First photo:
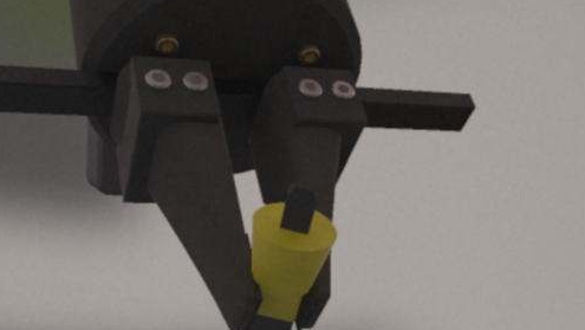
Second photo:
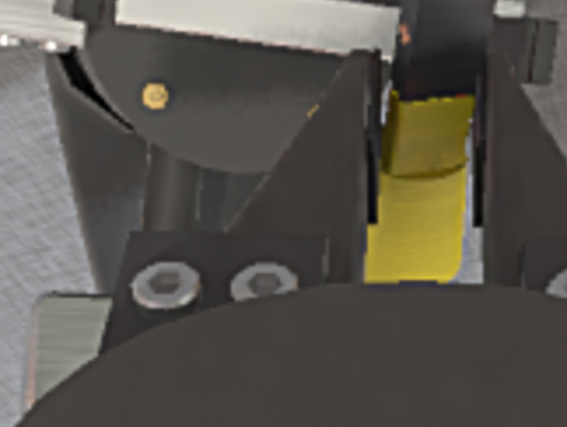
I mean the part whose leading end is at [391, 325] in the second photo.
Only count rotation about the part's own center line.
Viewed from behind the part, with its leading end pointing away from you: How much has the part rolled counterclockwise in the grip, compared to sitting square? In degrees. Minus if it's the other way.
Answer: 23
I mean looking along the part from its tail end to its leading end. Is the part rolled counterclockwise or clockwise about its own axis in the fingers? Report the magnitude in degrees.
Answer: counterclockwise, 23°
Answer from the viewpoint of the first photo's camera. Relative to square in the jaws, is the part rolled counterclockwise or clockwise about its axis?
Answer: clockwise
